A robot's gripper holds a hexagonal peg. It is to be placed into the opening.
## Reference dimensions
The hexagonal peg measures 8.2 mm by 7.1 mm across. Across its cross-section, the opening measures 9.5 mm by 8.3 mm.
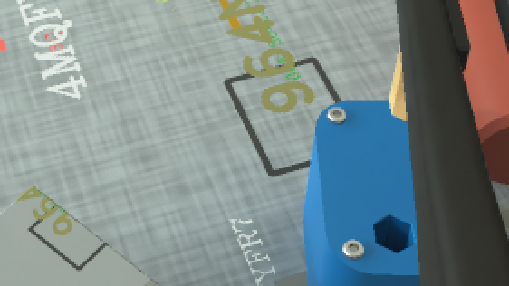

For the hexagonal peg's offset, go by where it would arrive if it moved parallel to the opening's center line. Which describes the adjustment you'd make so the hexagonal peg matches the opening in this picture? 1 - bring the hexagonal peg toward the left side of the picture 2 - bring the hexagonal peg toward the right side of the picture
2
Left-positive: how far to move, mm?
-2.8 mm
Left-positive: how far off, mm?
2.8 mm
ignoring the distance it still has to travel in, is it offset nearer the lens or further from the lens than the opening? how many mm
further from the lens, 2.5 mm
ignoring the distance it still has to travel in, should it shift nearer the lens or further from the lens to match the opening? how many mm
nearer the lens, 2.5 mm
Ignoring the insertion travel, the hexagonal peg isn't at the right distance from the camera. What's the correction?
Bring it closer to the camera.
